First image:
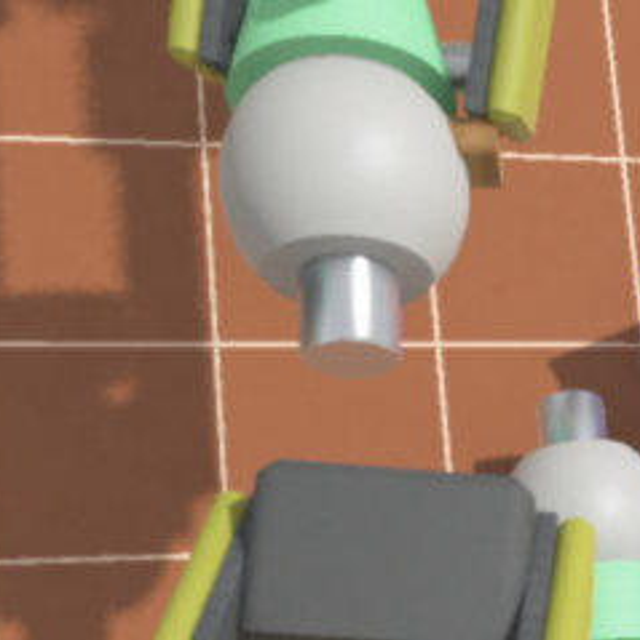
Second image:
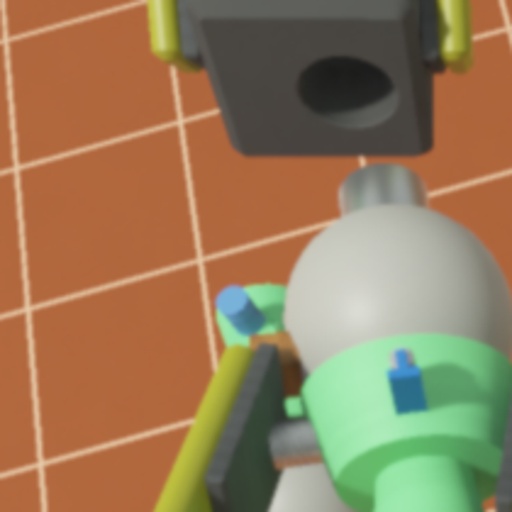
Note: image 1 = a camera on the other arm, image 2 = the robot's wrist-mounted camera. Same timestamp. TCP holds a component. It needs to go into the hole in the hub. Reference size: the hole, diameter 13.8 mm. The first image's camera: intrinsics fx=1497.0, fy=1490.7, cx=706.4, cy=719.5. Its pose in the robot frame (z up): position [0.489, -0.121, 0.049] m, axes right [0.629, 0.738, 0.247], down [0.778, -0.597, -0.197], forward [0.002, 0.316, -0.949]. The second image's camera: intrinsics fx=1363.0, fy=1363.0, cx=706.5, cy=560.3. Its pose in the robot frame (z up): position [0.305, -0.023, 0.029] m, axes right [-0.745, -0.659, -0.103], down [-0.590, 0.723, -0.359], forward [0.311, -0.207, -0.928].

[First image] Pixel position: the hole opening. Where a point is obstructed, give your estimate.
(378, 503)

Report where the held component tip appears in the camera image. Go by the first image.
(350, 360)

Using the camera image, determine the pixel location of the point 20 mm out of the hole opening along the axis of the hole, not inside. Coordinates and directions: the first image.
(395, 346)

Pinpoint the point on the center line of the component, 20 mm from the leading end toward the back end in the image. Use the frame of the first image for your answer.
(346, 207)

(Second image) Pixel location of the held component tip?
(383, 191)

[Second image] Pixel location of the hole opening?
(348, 93)

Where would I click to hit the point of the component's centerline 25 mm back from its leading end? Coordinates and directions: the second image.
(404, 339)

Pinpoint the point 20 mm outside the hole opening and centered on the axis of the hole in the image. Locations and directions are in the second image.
(344, 204)

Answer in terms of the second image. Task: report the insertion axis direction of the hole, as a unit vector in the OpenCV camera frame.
[-0.08, -0.91, 0.41]

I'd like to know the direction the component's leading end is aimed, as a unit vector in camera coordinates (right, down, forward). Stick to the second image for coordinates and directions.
[-0.21, -0.90, 0.39]

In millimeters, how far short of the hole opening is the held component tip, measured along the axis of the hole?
17.8 mm

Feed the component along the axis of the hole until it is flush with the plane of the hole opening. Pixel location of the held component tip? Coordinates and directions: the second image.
(384, 93)

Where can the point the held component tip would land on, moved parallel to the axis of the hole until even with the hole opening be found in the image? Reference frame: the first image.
(334, 500)

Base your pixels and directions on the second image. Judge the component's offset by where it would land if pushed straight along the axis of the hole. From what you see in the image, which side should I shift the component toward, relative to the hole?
The left

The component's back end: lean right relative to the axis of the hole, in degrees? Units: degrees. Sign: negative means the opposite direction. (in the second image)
7.1

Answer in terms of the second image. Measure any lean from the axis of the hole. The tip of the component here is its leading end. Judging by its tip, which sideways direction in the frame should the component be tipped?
Right
